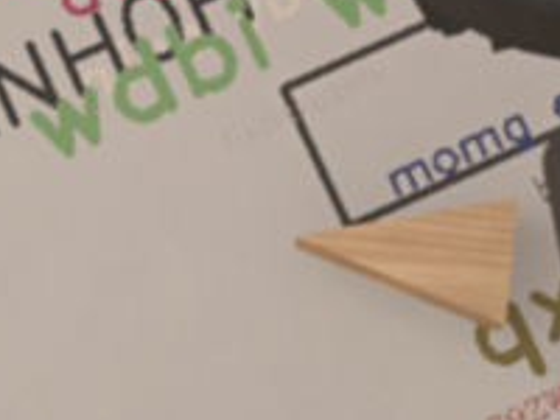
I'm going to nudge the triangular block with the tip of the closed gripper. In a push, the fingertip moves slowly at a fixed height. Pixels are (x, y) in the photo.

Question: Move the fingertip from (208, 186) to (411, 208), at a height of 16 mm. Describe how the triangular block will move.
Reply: It slides along with almost no turn.
